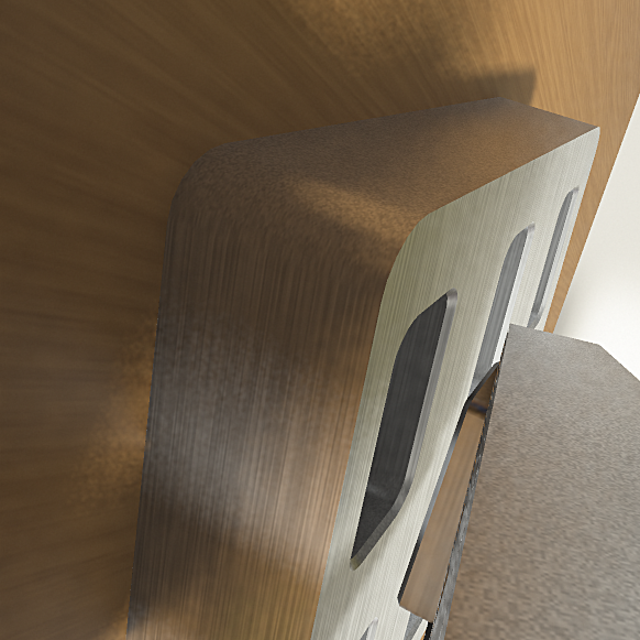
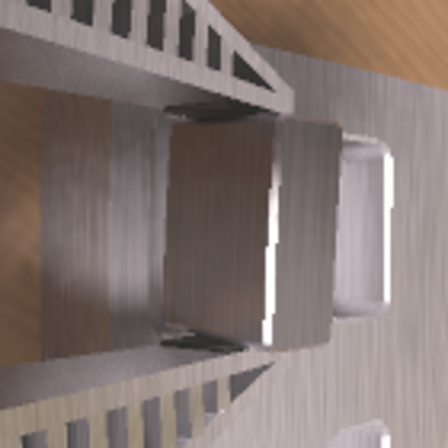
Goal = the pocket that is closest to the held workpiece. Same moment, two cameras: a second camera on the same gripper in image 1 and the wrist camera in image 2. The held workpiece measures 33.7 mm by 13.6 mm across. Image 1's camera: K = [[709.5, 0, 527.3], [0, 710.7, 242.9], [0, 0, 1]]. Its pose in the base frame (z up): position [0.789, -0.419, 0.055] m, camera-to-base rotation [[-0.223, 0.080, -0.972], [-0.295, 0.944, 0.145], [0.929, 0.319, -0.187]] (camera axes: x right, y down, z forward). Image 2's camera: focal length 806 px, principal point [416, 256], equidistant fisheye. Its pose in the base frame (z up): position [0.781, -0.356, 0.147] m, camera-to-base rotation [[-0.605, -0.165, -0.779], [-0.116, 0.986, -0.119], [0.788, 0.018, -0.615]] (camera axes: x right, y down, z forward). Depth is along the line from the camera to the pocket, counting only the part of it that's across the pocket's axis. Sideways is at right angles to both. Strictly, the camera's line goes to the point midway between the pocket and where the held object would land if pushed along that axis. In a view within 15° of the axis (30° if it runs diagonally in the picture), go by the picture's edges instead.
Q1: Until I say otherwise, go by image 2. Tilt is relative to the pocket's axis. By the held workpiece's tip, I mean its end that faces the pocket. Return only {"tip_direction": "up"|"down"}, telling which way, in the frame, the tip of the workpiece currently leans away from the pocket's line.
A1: {"tip_direction": "up"}

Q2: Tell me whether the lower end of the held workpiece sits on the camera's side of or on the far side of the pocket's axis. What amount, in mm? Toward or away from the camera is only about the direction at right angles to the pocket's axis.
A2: 7.3 mm to the camera's side

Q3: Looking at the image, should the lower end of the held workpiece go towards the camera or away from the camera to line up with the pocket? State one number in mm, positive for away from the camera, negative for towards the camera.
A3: 7.3

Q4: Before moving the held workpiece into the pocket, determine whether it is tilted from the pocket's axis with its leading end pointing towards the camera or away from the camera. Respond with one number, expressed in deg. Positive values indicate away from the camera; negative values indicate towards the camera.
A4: 0

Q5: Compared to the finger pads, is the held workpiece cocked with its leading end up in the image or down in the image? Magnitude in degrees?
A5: 4° up
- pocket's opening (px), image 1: [405, 427]
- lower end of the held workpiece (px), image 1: [446, 480]
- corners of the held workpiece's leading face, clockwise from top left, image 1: [496, 360], [431, 542], [395, 600], [464, 401]
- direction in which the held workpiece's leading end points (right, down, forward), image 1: [-0.91, -0.38, 0.16]
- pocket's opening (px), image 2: [197, 225]
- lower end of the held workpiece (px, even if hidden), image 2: [196, 223]
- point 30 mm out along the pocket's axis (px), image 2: [312, 223]
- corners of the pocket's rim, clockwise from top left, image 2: [156, 113], [239, 123], [237, 329], [154, 336]
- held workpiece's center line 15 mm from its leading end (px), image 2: [254, 229]
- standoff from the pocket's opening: 9.5 mm
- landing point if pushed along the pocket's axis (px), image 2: [164, 224]
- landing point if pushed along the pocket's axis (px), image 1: [382, 453]
